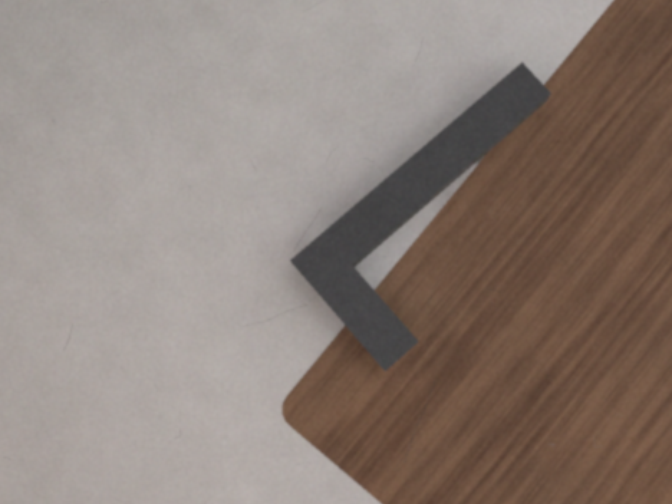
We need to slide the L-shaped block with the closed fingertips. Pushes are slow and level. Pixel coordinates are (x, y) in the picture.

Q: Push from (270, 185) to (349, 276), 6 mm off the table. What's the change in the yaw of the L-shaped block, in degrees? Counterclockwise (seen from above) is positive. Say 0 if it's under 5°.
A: 19
